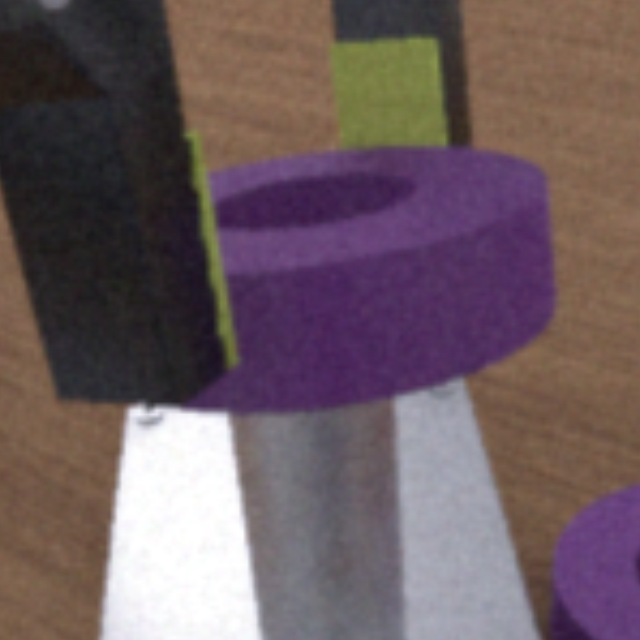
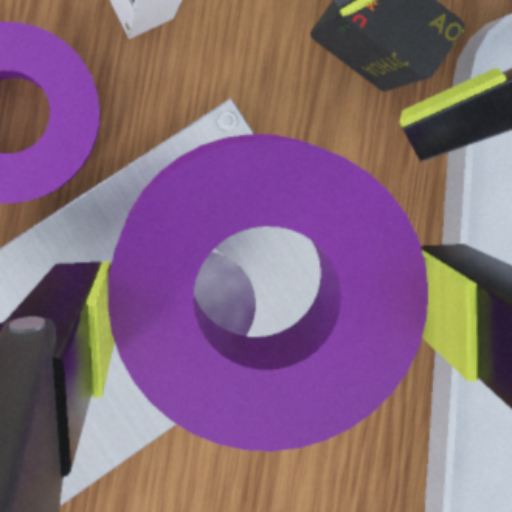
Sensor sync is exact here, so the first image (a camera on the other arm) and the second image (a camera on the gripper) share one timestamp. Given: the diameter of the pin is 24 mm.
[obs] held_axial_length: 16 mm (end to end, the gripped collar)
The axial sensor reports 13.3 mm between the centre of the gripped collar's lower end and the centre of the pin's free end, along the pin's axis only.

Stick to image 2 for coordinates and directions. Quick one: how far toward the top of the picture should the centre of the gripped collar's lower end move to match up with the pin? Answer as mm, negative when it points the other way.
-9

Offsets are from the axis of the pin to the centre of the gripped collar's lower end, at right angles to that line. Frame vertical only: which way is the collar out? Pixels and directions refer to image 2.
Toward the top

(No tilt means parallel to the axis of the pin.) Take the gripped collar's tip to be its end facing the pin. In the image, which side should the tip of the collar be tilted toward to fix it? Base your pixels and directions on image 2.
Left

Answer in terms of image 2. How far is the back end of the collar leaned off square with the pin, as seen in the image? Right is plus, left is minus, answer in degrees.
-6.2°

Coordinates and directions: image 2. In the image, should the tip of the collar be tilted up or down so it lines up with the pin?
down

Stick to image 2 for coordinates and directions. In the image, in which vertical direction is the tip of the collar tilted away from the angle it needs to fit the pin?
Up

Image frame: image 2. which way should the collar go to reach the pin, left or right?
left
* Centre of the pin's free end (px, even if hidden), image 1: [307, 365]
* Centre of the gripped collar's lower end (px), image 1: [324, 320]
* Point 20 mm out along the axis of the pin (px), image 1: [295, 234]
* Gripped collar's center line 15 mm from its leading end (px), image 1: [308, 204]
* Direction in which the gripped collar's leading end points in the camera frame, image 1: [0.12, 0.87, 0.48]
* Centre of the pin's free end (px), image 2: [203, 305]
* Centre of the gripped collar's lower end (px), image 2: [255, 274]
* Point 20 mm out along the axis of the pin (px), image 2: [220, 326]
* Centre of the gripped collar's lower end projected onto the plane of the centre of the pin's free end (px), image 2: [241, 264]
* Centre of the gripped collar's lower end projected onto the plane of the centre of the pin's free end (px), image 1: [332, 409]
